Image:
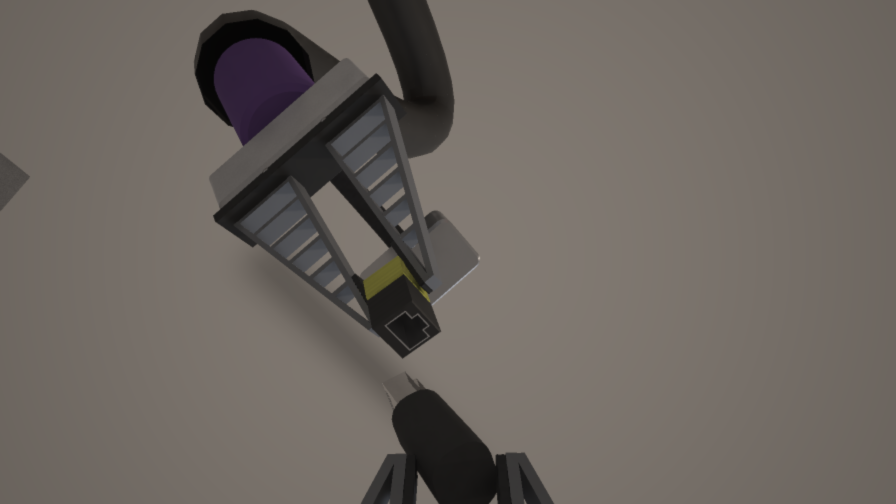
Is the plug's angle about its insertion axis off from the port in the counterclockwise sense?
No.

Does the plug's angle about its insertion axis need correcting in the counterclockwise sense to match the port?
Yes.

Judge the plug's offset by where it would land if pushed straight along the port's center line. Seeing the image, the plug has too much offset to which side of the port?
The left

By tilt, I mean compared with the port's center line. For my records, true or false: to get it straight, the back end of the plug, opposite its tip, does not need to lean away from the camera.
False

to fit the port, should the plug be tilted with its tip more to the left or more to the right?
right

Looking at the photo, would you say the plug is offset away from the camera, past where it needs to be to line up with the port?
Yes

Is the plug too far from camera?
Yes

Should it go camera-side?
Yes.
